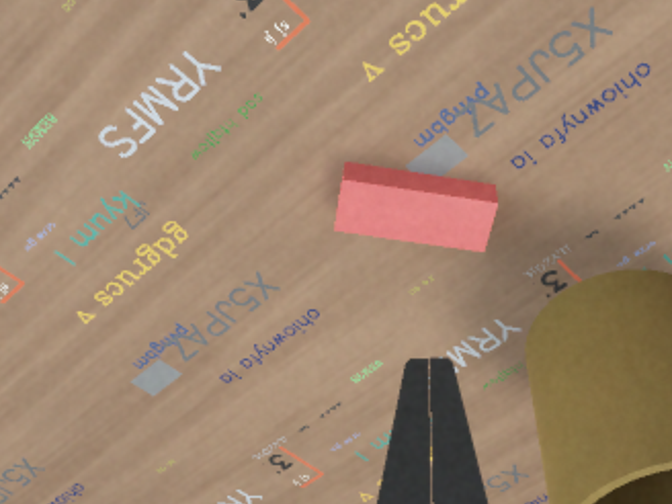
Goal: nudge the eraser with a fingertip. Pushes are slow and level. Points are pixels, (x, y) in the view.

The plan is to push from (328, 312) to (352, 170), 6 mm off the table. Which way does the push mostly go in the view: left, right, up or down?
up

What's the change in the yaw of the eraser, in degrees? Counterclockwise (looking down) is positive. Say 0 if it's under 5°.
-38
